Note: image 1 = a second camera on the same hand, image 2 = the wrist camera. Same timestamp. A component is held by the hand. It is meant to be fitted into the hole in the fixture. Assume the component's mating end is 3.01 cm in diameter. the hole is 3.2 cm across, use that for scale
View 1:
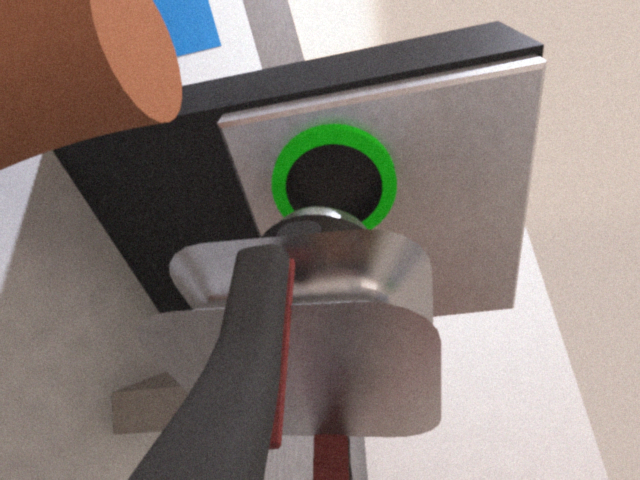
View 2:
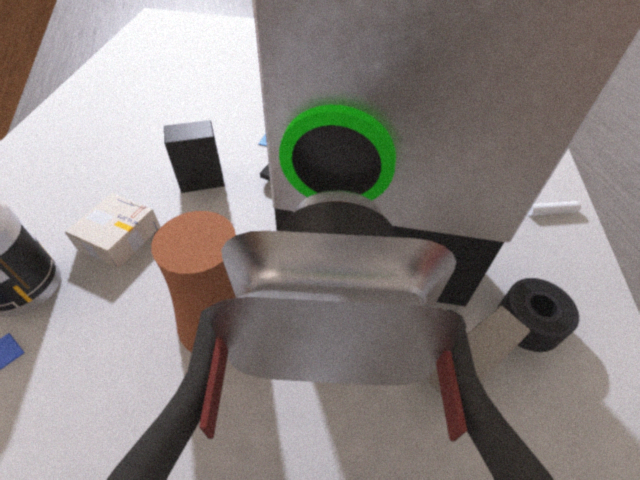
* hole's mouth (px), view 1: (333, 190)
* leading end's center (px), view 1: (322, 244)
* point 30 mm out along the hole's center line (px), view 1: (331, 245)
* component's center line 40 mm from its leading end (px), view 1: (305, 372)
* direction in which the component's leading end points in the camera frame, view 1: [0.09, -0.71, 0.70]
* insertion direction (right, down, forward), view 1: [0.03, -0.61, 0.79]
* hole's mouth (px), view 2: (336, 164)
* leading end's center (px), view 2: (338, 220)
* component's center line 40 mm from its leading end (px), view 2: (333, 339)
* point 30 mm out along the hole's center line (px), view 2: (321, 226)
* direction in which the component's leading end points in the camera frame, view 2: [0.04, -0.82, 0.57]
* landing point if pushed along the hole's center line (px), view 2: (347, 174)
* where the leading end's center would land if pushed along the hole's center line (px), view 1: (325, 202)
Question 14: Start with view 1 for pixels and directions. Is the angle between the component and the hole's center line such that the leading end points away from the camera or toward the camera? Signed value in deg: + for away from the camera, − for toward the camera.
-8
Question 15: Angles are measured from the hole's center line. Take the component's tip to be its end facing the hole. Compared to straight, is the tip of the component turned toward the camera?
Yes
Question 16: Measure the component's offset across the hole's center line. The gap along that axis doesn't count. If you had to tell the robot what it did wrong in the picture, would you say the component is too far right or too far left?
I'd say it's too far left.
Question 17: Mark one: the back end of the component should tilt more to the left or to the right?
right
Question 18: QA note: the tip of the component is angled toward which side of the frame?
Right
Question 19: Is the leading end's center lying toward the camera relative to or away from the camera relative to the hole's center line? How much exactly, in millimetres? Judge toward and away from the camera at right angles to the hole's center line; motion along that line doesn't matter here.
away, 5.1 mm
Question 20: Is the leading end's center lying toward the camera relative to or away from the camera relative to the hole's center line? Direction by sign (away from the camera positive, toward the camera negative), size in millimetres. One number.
+5.1
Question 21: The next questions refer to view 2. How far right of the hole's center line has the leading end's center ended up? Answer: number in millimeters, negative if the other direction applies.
+4.7
